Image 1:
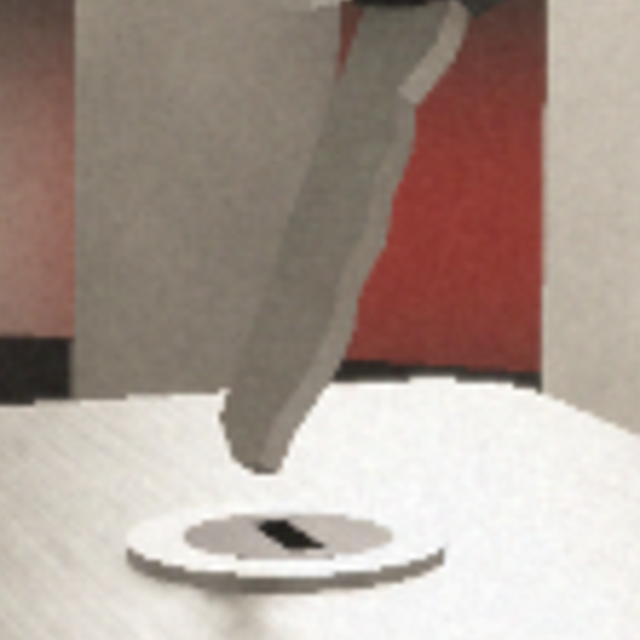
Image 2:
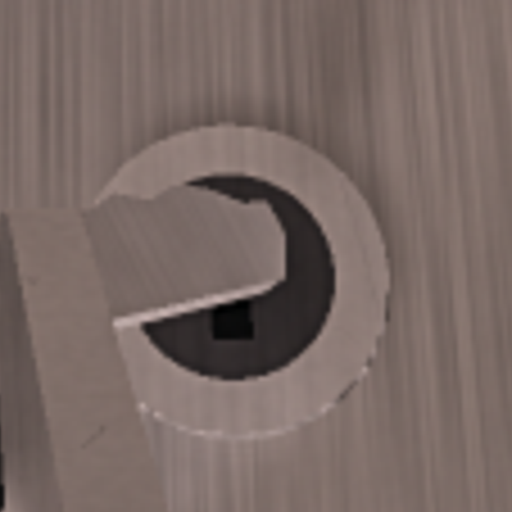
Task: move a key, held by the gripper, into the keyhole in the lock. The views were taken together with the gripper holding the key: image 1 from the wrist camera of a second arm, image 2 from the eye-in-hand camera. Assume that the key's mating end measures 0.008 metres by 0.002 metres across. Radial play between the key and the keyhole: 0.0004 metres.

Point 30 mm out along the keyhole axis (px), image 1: (285, 76)
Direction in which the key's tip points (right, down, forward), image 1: [-0.30, 0.92, -0.27]
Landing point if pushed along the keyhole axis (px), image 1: (256, 545)
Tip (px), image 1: (256, 468)
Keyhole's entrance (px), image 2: (230, 275)
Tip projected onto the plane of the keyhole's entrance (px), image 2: (269, 247)
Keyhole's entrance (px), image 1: (287, 535)
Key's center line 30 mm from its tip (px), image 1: (398, 64)
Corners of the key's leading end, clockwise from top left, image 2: (244, 216), (267, 201), (285, 234), (262, 249)
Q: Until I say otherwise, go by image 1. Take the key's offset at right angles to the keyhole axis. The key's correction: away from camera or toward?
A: Away from the camera.
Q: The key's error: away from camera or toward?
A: Toward the camera.
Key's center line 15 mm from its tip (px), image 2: (145, 249)
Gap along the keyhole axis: 5 mm
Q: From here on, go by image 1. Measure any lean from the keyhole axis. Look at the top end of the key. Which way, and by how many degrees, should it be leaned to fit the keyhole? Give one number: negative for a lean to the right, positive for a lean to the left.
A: +19°
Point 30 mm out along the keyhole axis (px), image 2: (192, 133)
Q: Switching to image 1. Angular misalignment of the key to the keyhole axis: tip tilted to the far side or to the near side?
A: Near side
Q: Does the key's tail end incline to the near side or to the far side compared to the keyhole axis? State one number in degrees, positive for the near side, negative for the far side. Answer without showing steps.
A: -29
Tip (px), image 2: (264, 225)
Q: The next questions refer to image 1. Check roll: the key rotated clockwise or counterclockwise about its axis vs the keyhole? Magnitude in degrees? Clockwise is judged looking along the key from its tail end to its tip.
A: Counterclockwise, 24°
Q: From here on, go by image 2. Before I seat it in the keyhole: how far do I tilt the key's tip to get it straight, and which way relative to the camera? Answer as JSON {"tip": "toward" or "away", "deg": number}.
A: {"tip": "toward", "deg": 16}
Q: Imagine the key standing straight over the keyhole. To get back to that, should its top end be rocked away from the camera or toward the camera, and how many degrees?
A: Away from the camera, 16 degrees.
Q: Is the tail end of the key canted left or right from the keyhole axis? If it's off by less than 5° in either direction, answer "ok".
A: Left
